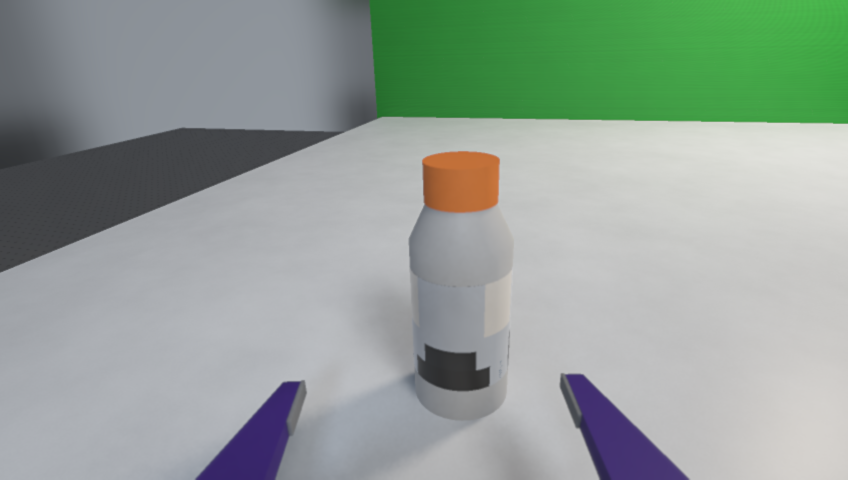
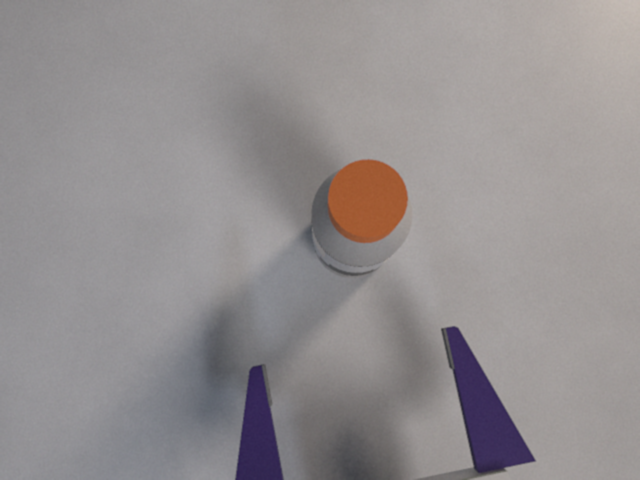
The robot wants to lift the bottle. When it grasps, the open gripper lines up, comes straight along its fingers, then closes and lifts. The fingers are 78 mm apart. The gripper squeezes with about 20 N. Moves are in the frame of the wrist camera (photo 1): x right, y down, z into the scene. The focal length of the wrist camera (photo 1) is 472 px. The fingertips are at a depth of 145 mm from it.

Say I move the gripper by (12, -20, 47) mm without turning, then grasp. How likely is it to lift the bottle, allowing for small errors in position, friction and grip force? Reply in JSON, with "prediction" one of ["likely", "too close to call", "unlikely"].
{"prediction": "likely"}
